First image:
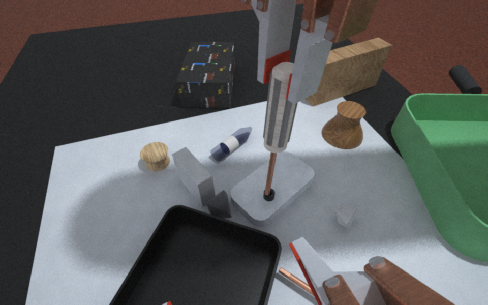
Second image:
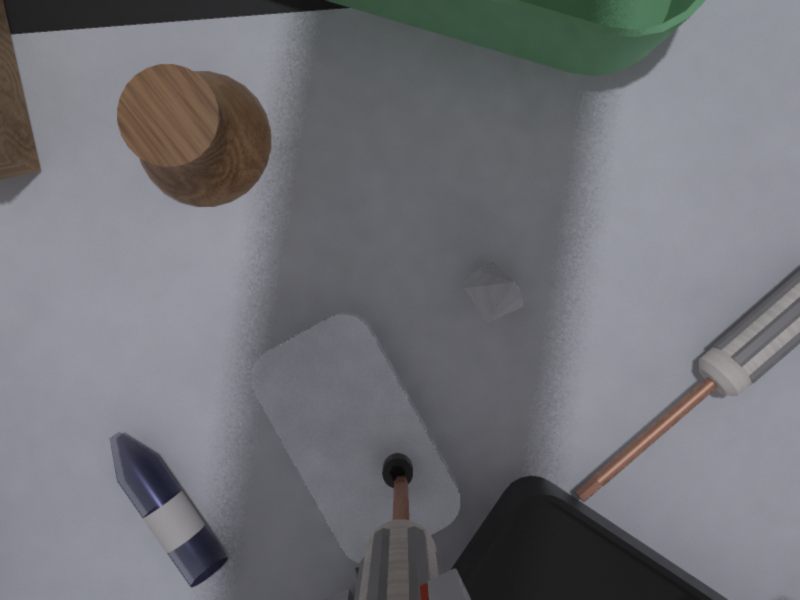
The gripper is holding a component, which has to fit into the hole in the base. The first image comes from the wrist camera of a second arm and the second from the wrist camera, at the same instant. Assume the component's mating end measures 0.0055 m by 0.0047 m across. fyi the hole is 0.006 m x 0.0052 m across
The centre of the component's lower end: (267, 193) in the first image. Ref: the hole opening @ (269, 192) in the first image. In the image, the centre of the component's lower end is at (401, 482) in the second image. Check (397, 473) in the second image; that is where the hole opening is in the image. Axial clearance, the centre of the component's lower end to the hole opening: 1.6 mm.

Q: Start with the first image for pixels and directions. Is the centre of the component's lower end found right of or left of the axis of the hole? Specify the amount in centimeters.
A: Left, 0.2 cm
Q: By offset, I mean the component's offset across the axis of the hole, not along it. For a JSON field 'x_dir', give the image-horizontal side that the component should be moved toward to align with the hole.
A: right
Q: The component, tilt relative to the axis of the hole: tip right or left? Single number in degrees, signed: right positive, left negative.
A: -1.9
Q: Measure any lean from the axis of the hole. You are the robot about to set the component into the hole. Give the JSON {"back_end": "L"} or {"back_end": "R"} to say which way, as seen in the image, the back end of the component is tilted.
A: {"back_end": "R"}
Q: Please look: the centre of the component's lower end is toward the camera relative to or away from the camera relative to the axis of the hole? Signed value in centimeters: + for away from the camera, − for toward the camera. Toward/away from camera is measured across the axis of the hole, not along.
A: -0.2
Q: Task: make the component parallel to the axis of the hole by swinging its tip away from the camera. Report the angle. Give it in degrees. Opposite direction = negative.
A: 0.7
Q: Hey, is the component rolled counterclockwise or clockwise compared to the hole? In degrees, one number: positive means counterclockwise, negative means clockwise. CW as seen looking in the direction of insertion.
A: -3.0
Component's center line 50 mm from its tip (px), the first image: (272, 162)
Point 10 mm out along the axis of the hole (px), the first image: (270, 187)
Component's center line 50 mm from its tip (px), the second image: (400, 525)
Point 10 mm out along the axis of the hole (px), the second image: (397, 481)
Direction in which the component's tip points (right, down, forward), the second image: [0.00, -0.01, 1.00]
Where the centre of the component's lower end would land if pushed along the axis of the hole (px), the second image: (401, 481)
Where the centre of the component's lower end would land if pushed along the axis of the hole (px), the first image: (267, 194)
